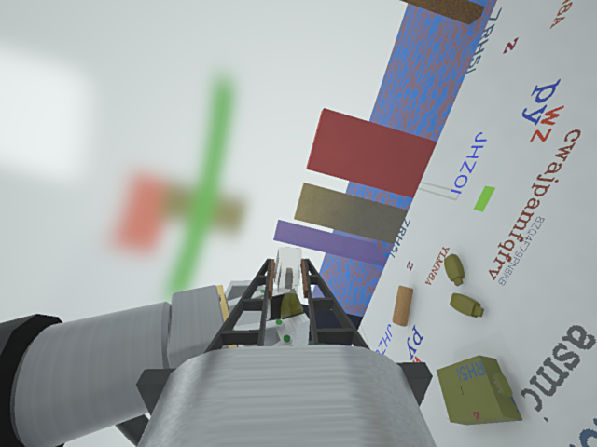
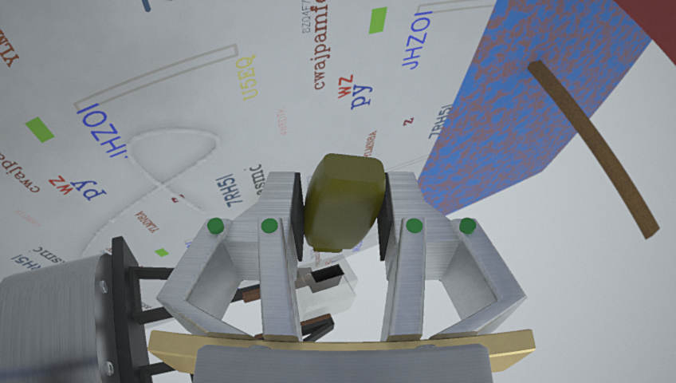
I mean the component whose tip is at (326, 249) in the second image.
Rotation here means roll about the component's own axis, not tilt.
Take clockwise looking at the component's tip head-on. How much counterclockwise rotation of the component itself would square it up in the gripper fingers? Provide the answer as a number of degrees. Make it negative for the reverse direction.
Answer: 3.8

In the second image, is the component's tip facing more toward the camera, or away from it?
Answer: Away

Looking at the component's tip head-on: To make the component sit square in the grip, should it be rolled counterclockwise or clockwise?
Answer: Counterclockwise
